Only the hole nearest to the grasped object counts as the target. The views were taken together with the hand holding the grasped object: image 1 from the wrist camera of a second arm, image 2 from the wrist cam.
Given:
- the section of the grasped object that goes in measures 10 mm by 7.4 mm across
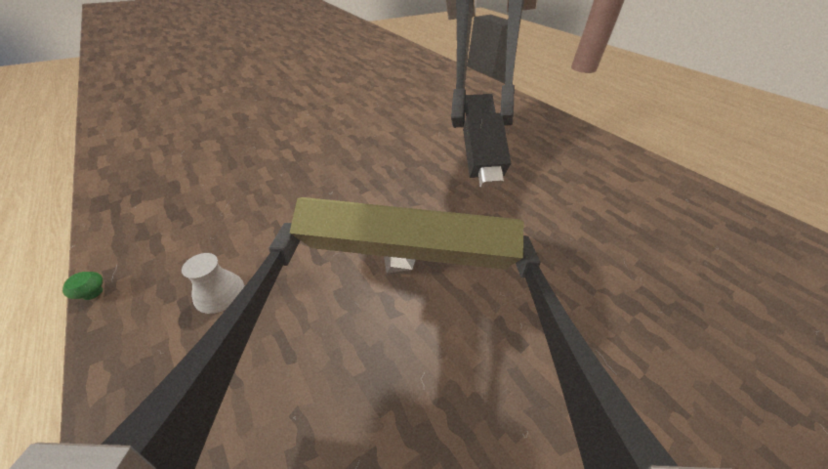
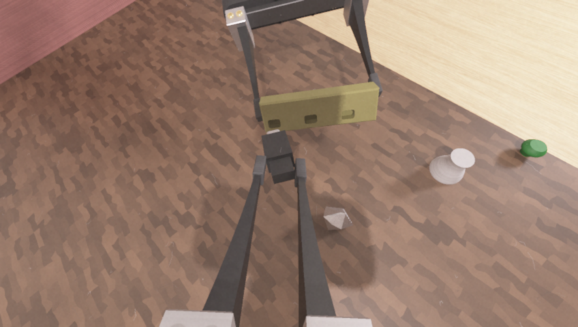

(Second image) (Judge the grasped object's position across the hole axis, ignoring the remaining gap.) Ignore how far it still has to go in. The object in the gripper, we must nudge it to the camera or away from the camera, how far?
Away from the camera, 1.9 mm.
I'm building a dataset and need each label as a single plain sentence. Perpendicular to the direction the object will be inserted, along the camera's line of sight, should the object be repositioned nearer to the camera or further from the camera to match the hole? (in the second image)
It should be repositioned further from the camera.
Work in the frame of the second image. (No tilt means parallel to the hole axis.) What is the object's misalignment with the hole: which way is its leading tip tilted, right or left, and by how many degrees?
Left, 11 degrees
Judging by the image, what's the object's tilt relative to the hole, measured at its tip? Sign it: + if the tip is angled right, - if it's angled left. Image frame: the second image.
-11°
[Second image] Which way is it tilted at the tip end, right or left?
left
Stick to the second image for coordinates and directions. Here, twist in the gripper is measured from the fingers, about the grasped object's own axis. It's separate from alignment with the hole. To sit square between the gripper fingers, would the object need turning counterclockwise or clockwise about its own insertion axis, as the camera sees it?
Clockwise
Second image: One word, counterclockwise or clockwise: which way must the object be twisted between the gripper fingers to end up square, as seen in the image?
clockwise
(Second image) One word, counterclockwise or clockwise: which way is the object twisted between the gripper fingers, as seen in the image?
counterclockwise
